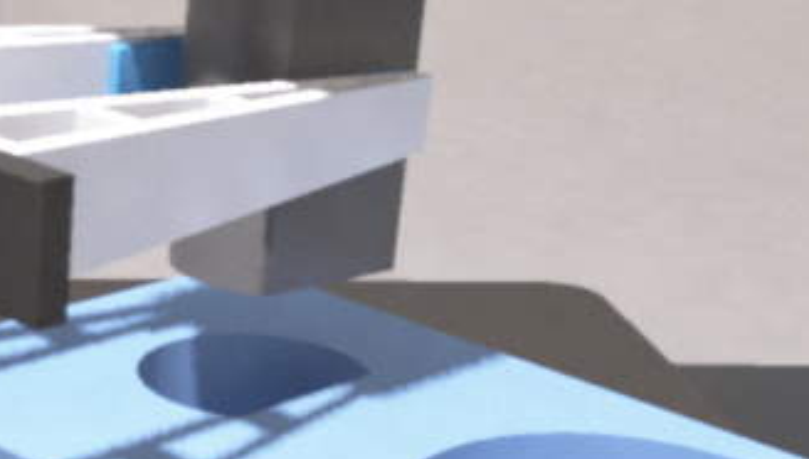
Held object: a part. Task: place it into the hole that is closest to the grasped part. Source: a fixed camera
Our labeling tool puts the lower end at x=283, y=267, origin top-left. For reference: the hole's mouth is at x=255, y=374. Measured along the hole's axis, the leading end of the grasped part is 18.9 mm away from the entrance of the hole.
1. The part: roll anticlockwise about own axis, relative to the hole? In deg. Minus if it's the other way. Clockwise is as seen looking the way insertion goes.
0
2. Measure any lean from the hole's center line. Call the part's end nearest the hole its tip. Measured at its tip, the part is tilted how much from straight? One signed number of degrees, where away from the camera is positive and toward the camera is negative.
-3°
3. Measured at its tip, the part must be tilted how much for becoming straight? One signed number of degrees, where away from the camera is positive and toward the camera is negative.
+3°
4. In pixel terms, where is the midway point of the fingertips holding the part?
x=327, y=86
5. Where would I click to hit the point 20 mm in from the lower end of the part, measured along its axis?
x=293, y=155
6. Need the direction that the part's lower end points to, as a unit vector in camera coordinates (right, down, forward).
[-0.07, 0.91, 0.41]
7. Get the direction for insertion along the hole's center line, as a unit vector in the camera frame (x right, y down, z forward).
[-0.05, 0.89, 0.46]
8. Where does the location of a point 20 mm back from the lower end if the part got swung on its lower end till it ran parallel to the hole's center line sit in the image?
x=292, y=156
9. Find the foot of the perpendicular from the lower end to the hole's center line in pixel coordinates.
x=262, y=273
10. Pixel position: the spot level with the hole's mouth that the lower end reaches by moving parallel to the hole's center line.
x=275, y=367
